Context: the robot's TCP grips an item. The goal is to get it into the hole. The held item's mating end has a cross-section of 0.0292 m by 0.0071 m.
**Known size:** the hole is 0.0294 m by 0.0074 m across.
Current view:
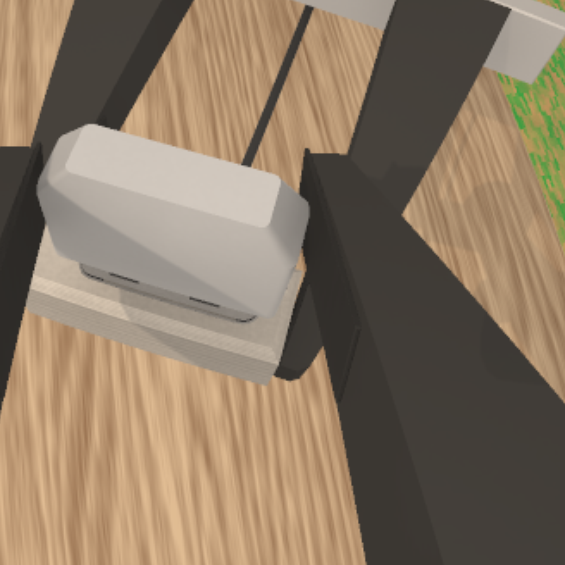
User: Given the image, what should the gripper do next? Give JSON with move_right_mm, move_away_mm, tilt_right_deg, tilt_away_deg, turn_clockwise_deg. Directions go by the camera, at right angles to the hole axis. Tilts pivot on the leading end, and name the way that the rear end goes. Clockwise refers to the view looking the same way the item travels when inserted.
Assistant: {"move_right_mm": 0.0, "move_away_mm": 0.0, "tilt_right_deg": 0, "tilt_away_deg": 0, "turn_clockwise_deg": 0}

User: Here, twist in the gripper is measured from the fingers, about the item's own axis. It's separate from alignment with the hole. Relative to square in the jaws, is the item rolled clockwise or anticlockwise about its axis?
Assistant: clockwise

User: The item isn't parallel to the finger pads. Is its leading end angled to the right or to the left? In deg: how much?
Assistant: 0 degrees
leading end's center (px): (170, 278)
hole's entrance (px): (170, 279)
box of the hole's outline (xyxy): [81, 238, 261, 320]
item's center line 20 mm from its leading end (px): (171, 220)
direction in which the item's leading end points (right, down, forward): [-0.08, 0.56, 0.83]
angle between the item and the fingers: 64 degrees
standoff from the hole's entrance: 0.000 m
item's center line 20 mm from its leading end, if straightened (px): (171, 220)
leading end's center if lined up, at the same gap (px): (170, 278)
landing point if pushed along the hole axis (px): (170, 279)
